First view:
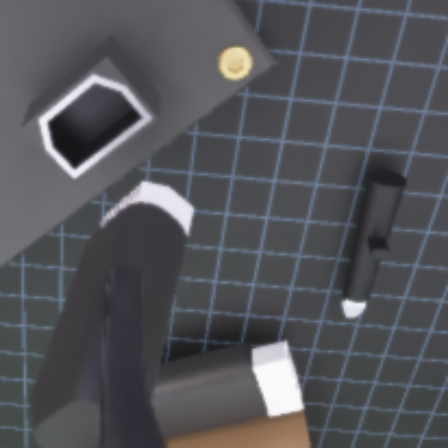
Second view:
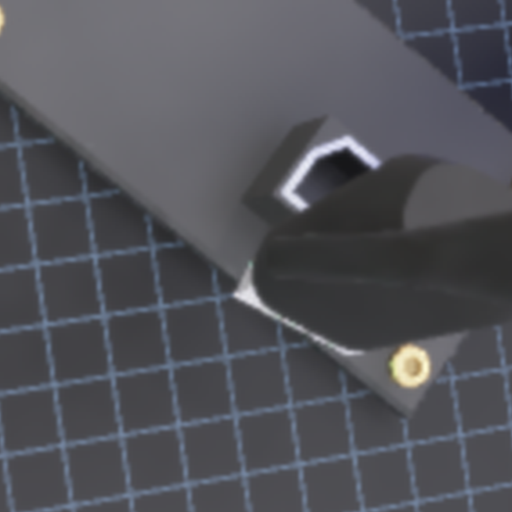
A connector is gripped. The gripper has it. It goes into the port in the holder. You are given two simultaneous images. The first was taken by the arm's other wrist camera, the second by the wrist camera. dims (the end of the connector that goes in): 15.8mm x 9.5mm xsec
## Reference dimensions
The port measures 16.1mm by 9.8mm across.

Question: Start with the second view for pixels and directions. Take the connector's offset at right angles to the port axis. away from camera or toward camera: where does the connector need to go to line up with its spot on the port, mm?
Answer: away from camera, 12.1 mm
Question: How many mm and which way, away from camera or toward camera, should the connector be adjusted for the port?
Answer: 12.1 mm away from the camera.
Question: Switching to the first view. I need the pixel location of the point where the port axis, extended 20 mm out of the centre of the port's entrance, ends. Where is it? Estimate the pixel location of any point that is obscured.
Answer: (78, 176)
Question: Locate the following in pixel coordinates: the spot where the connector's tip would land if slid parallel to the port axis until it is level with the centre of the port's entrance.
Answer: (145, 195)
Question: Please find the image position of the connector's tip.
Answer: (143, 215)
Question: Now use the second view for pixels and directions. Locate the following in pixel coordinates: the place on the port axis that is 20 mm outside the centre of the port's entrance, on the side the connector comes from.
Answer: (438, 187)
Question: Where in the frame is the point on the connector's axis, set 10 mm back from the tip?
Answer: (332, 282)
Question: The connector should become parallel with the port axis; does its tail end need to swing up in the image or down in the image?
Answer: down
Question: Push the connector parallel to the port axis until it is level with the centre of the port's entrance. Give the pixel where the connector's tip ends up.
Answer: (280, 292)
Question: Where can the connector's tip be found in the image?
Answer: (306, 292)
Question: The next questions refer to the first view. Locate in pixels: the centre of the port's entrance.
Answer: (89, 123)
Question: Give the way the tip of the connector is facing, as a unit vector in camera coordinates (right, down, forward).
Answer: [0.16, -0.70, 0.70]
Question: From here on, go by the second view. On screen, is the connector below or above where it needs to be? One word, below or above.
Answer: below
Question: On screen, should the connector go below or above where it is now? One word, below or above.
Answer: above
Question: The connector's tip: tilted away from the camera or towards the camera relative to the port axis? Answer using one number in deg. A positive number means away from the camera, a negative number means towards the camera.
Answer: 7
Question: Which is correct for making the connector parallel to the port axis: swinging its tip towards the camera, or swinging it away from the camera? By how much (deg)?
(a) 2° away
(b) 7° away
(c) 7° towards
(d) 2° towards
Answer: c
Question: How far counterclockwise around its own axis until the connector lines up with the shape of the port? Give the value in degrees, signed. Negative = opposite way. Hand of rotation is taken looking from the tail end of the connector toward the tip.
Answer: -9
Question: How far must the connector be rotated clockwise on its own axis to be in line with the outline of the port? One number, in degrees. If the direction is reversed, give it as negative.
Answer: 9
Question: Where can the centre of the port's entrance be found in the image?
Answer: (357, 200)
